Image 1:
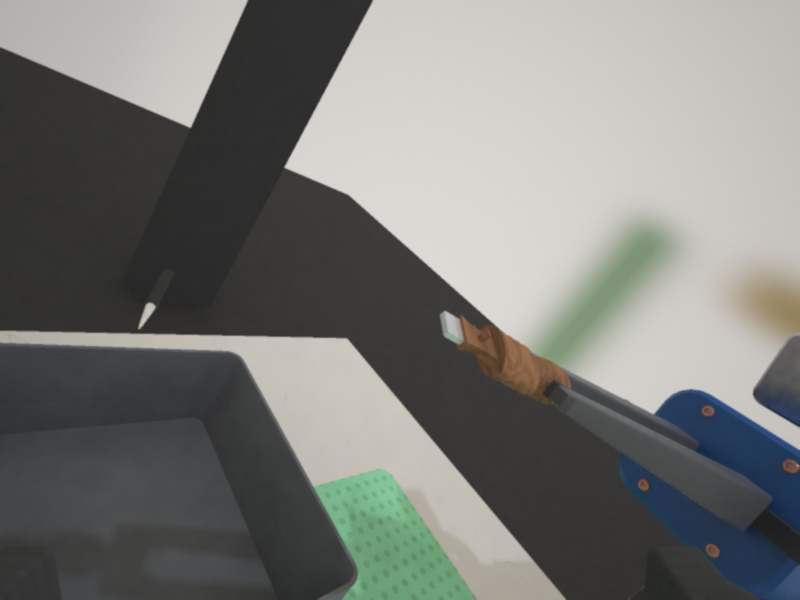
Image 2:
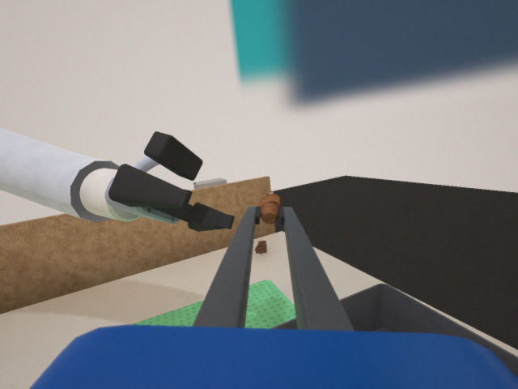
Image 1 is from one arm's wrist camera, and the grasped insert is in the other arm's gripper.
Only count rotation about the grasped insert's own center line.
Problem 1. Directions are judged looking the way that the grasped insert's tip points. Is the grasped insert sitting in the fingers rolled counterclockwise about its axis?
yes
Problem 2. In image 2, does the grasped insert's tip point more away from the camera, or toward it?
away
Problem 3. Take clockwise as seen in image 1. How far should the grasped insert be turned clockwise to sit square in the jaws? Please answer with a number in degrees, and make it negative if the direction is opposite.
-24.6
